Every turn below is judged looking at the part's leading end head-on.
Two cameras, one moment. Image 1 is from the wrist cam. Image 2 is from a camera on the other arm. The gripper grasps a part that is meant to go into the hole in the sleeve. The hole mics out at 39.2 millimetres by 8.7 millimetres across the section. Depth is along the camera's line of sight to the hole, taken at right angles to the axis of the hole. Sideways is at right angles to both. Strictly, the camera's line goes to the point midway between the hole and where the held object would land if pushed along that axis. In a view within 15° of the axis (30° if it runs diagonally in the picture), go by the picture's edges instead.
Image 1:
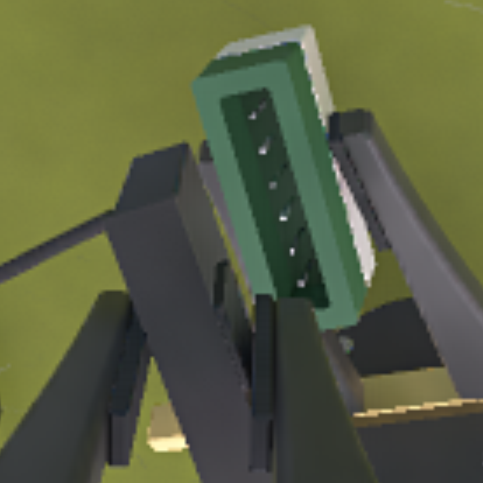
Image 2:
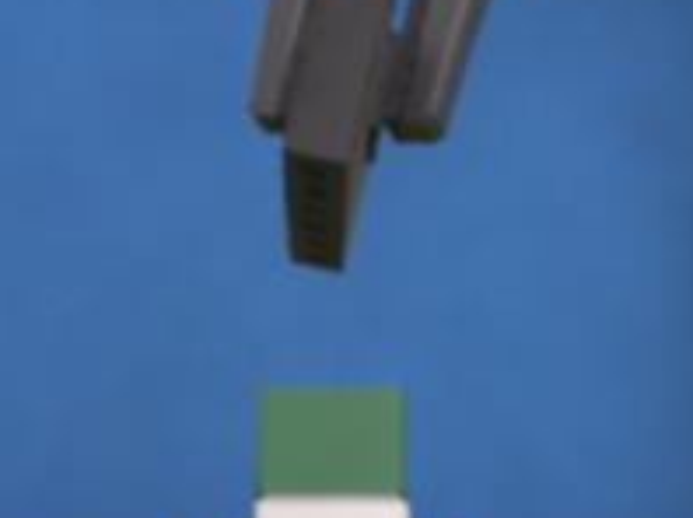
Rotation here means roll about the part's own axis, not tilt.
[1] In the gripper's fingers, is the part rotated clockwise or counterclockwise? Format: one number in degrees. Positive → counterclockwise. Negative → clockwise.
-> -20
